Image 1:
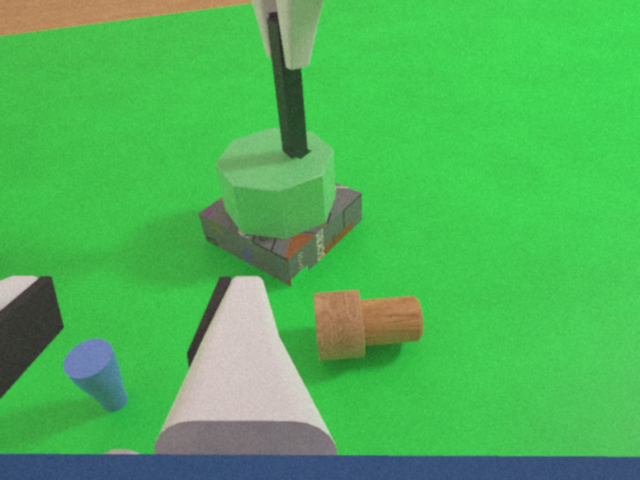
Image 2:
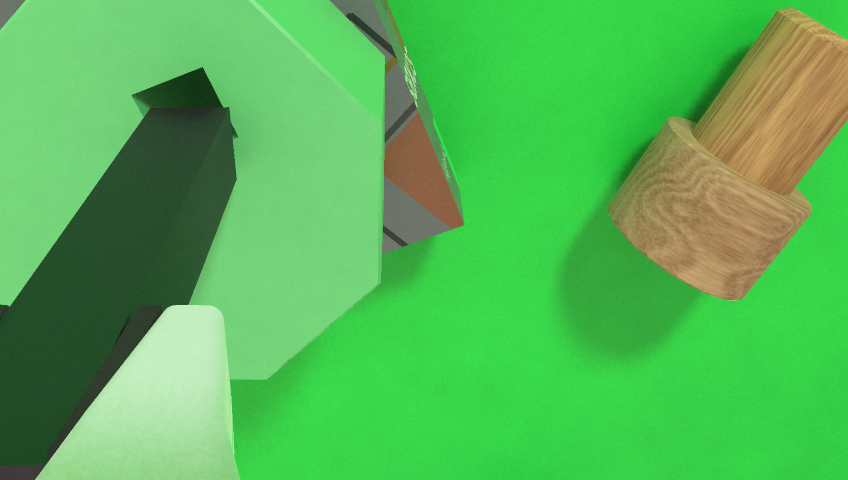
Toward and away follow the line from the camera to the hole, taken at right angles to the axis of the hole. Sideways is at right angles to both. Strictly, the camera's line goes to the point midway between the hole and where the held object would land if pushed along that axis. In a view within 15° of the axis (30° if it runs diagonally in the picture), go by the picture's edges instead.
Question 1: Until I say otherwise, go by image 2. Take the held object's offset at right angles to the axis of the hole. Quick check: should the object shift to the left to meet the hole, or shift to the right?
It should shift to the left.

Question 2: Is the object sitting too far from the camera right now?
Yes

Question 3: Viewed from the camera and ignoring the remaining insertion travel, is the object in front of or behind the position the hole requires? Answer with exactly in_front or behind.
behind

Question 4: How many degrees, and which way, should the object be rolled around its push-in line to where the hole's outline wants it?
21° counterclockwise.

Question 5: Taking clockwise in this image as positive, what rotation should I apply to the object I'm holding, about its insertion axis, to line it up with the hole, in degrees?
-21°
